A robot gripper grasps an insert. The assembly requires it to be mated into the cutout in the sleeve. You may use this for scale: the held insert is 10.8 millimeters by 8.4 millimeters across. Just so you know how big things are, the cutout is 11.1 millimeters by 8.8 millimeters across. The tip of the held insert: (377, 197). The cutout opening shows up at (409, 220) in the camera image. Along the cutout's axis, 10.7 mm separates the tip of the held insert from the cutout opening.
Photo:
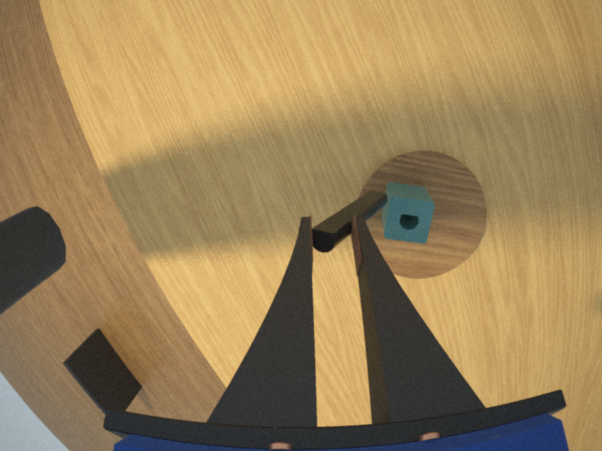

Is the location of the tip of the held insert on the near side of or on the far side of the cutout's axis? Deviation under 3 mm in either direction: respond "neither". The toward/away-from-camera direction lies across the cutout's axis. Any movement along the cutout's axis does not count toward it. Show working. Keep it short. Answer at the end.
Tip at (377, 197), cutout at (409, 220)
Gap along the axis ≈ 10.7 mm
Pushed straight in, it lands at (377, 192)
Its miss has a component of 34.9 px to the near side
Scale that way ≈ 1.71 px/mm
Offset = 34.9 / 1.71 = 20.4 mm
Answer: near side
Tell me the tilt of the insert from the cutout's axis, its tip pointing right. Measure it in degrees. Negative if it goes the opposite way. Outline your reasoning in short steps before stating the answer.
Tip at (377, 197)
50 mm back along its center line: (336, 227)
If it were straight, that would be at (381, 236)
The difference has a component of 41.7 px left
At about 2.57 px/mm, that's 41.7 / 2.57 = 16.2 mm
Its rear end leans asin(16.2 / 50) = 19° that way, so its tip points right
Answer: +19
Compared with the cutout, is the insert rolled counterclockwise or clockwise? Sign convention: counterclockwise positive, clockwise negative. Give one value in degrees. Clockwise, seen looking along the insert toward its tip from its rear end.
+3
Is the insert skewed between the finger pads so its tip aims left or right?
right
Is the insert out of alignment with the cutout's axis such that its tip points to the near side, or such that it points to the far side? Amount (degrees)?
far side, 7°
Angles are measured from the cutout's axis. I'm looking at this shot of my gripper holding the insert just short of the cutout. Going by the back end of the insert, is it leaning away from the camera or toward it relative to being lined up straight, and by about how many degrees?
Toward the camera, 7°
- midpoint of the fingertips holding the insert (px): (331, 224)
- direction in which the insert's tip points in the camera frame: [0.52, -0.32, 0.79]
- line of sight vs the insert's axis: 23°
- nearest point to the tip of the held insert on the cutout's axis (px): (411, 227)
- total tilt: 20°
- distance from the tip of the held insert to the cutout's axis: 24.7 mm
